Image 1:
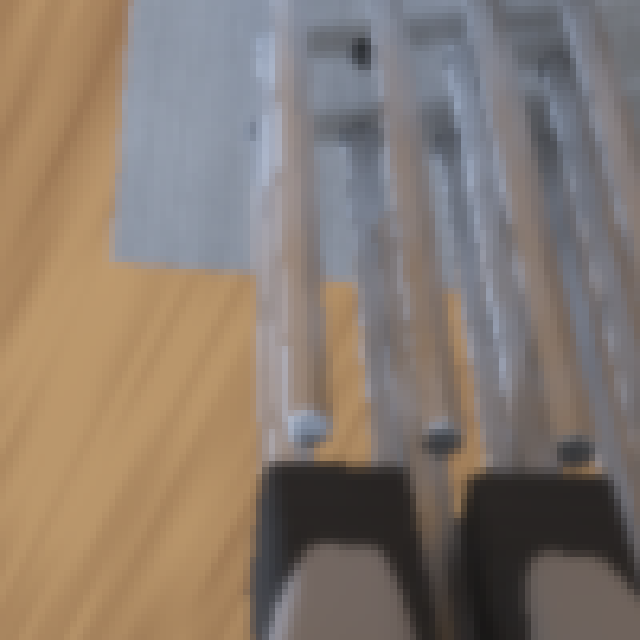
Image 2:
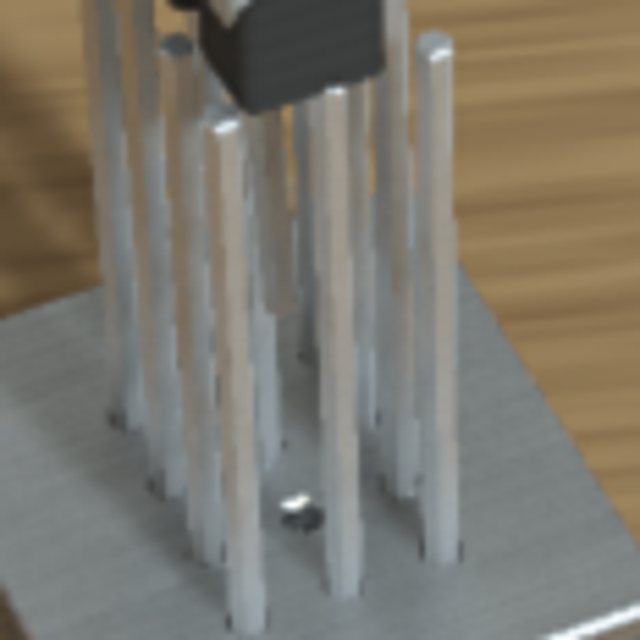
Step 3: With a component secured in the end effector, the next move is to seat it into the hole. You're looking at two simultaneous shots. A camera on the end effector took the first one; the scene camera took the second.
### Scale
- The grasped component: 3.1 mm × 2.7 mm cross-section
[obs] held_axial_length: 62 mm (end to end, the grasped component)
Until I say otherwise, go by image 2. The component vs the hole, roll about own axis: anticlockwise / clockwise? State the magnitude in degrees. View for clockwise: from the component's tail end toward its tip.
Hard to tell from this view: probably between 28.0° clockwise and 15.0° anticlockwise. A closer look or another angle would help.
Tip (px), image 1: (393, 225)
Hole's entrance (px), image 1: (370, 54)
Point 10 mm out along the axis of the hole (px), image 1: (377, 119)
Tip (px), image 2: (281, 305)
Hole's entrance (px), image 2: (304, 516)
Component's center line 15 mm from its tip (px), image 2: (269, 175)
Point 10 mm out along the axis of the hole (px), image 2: (300, 436)
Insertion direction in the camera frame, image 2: [0.00, 0.56, 0.83]
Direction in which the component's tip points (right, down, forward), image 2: [0.04, 0.55, 0.84]
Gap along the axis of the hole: 26.1 mm
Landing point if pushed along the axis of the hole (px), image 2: (291, 520)
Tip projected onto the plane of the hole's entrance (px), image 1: (372, 43)
